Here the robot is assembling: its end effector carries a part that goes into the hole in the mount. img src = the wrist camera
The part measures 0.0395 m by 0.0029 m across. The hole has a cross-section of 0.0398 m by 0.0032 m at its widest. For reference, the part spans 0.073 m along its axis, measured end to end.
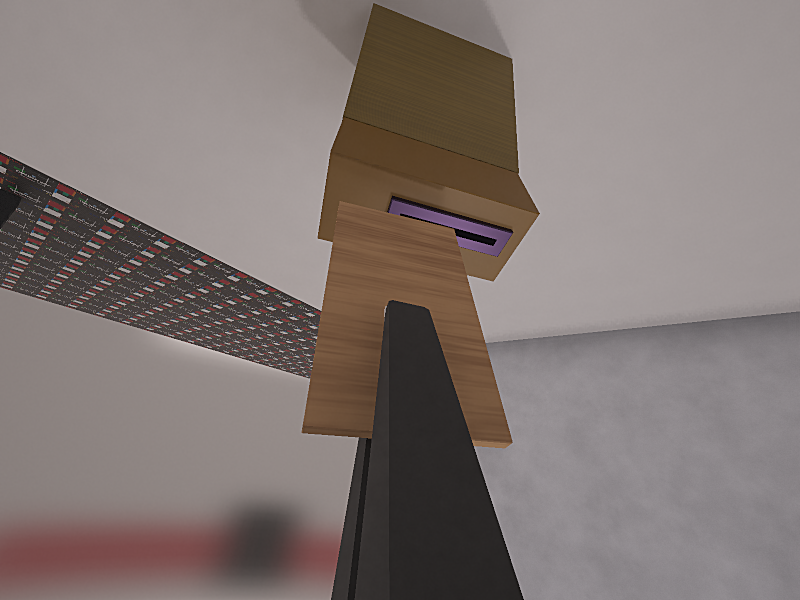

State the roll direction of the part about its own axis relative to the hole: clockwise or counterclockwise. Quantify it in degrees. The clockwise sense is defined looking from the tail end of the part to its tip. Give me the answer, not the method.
0.0°
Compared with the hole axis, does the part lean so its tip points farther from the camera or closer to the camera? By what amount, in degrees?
1.0° closer
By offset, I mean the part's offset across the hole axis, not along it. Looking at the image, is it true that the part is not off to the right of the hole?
Yes
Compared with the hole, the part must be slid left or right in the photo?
Right
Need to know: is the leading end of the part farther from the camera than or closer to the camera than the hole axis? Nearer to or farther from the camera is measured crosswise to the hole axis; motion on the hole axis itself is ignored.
closer
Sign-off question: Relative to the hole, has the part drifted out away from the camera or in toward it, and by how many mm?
In toward the camera, 14 mm
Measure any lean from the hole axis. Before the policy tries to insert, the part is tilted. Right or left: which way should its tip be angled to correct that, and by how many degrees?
Right, 2.8 degrees
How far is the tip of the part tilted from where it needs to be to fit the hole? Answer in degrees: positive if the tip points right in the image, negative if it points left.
-2.8°
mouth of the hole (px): x=448, y=230
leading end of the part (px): x=398, y=218
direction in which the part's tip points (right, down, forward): [-0.04, -0.72, 0.69]
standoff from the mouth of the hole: 12 mm
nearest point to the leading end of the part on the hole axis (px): x=451, y=248
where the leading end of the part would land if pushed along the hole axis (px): x=398, y=201
